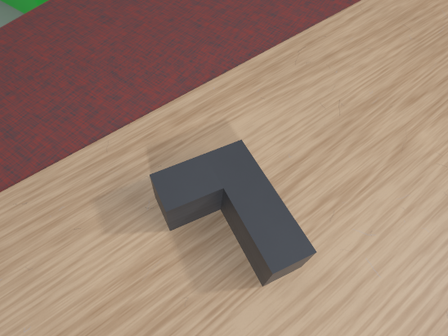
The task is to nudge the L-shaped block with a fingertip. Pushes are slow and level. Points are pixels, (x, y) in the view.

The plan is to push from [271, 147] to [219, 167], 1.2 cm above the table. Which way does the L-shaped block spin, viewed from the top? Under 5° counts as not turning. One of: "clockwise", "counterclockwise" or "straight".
counterclockwise
